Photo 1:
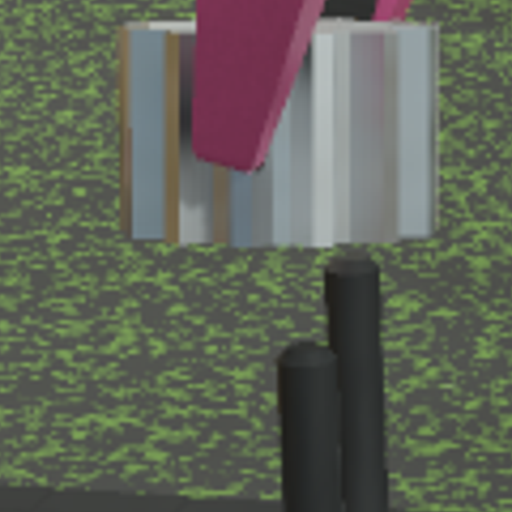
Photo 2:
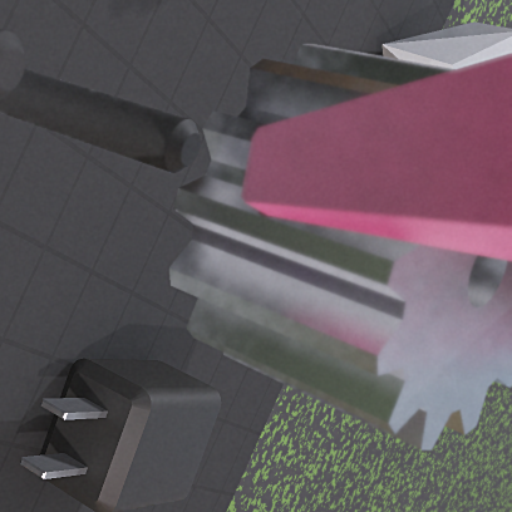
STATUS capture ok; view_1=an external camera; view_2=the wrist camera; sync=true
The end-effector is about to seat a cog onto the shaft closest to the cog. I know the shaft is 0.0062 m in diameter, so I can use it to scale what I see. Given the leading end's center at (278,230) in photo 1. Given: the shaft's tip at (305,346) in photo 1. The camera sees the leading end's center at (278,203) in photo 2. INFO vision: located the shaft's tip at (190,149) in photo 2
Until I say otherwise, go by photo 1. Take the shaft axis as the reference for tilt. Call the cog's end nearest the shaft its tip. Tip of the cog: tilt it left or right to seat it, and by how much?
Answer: Right by 2.3°
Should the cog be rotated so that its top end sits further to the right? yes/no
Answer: no
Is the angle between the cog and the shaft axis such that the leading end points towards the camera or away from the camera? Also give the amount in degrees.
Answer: towards, 8.8°
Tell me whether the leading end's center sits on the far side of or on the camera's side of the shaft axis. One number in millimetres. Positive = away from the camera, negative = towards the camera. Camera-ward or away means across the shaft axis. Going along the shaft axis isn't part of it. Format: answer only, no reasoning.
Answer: 1.7
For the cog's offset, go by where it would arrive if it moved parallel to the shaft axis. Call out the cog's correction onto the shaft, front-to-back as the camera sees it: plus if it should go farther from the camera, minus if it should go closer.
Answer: -1.7 mm
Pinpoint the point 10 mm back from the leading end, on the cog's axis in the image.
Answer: (278,132)
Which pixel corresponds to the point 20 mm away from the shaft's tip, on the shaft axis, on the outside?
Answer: (298,156)
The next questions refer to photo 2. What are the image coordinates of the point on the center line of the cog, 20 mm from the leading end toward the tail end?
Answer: (477,268)
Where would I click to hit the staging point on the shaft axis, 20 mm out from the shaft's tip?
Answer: (370,208)
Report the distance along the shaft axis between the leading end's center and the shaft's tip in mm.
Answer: 11.9 mm
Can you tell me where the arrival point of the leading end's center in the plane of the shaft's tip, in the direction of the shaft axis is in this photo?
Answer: (177,168)
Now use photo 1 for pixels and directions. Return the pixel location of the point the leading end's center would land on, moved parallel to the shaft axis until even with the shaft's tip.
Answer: (283,342)
